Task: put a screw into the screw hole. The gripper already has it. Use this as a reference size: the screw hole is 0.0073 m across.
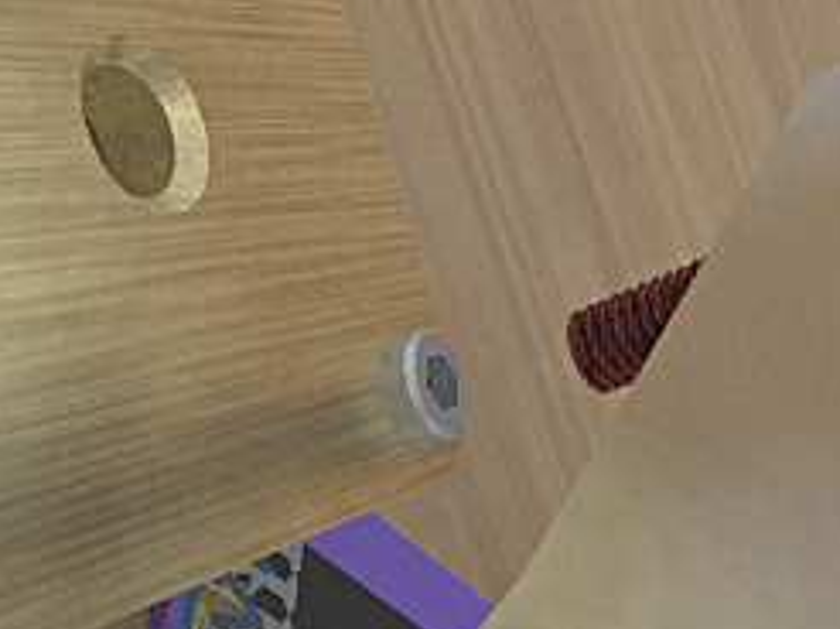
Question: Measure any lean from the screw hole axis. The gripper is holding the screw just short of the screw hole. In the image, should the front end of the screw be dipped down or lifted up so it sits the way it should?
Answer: up

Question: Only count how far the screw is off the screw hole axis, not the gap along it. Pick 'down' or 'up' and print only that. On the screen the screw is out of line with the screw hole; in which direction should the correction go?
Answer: up

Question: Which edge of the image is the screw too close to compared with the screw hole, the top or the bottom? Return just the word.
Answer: bottom

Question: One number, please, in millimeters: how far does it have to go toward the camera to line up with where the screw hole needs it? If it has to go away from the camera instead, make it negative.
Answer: +29 mm

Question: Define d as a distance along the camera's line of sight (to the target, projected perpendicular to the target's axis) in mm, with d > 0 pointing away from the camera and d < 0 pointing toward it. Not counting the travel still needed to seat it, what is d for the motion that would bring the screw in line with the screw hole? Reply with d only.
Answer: -29
